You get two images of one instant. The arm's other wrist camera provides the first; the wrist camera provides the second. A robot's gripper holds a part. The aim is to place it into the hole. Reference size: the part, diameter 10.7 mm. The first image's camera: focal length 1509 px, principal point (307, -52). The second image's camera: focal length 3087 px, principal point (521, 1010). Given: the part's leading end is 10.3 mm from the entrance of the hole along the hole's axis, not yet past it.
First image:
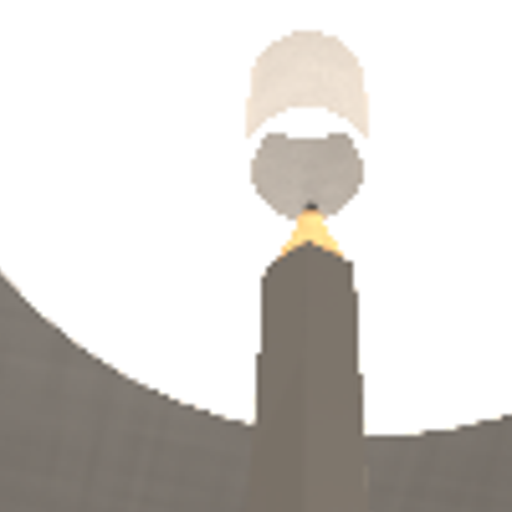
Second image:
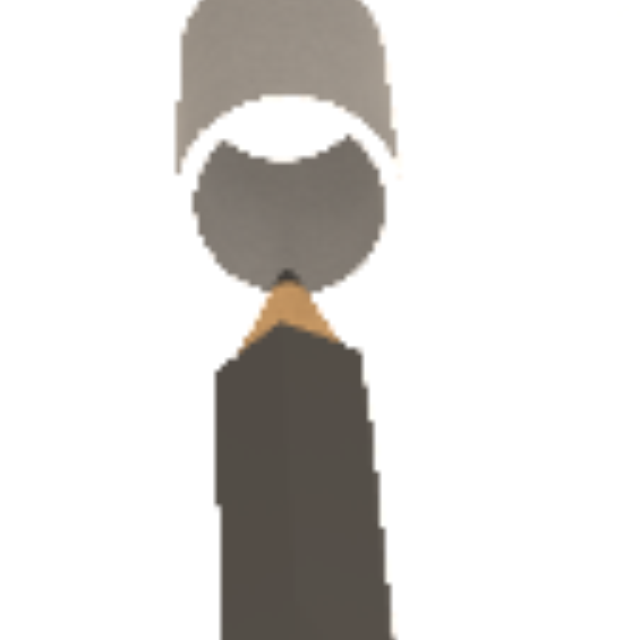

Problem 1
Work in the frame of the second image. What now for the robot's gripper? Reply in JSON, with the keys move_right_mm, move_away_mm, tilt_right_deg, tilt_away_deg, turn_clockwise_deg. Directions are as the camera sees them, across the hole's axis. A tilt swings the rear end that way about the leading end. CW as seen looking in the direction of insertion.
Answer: {"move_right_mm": 0.4, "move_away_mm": -0.6, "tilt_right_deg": 0, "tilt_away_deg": 0, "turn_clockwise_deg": 0}
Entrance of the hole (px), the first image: (307, 171)
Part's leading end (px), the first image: (311, 206)
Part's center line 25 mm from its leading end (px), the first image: (310, 323)
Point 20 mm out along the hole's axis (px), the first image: (307, 253)
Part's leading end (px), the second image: (287, 276)
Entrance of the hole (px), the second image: (289, 206)
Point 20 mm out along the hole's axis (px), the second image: (296, 329)
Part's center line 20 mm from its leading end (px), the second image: (295, 411)
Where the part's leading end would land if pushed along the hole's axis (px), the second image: (284, 215)
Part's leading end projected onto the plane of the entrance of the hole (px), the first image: (311, 166)
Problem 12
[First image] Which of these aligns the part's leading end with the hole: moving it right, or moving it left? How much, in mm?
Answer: 0 mm
